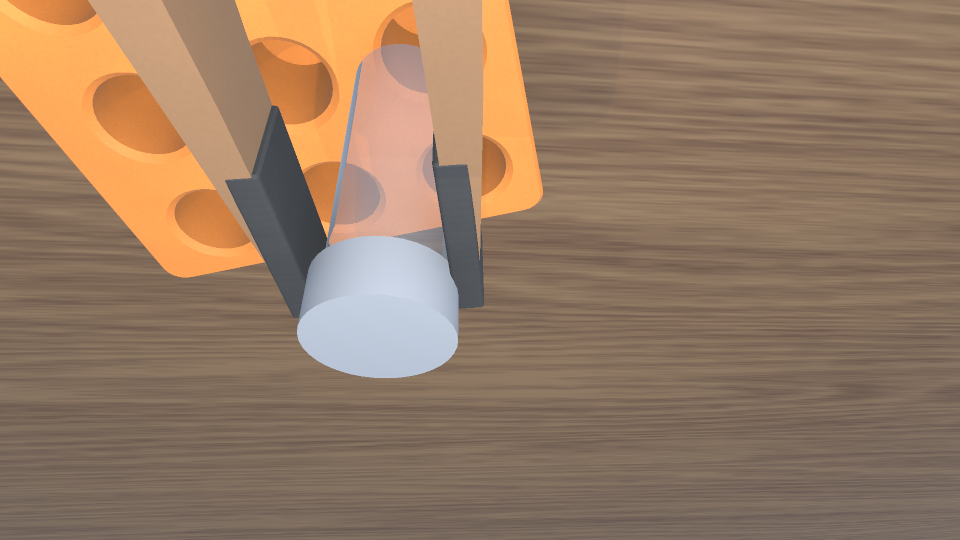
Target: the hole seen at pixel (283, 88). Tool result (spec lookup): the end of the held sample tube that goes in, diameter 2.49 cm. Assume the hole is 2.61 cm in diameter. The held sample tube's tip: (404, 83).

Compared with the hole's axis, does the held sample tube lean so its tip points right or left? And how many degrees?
right, 2°
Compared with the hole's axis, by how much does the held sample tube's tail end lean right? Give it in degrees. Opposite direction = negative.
-2
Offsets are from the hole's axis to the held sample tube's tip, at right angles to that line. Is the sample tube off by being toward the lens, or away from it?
Toward the lens, 13 mm.
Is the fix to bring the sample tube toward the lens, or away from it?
Away from the lens, 13 mm.
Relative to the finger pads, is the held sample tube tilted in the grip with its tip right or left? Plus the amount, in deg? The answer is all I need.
right, 1°
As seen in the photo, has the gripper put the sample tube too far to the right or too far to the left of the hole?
It has put it too far to the right.
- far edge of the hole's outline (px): (280, 127)
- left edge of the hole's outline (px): (232, 79)
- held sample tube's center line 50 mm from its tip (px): (389, 228)
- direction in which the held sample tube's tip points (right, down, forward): [-0.01, -0.79, 0.62]
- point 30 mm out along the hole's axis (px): (266, 157)
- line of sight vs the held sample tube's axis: 37°
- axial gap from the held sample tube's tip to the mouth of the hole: 7 mm
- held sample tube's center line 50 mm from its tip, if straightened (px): (401, 213)
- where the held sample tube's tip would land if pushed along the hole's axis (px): (404, 69)
